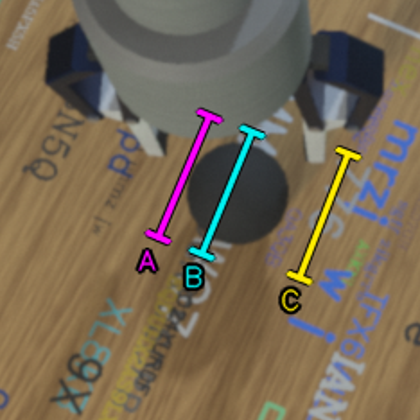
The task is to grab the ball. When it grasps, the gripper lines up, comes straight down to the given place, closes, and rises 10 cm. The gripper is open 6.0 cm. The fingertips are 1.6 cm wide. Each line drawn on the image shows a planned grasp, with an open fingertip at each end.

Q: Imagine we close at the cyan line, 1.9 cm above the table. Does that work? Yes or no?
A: Yes
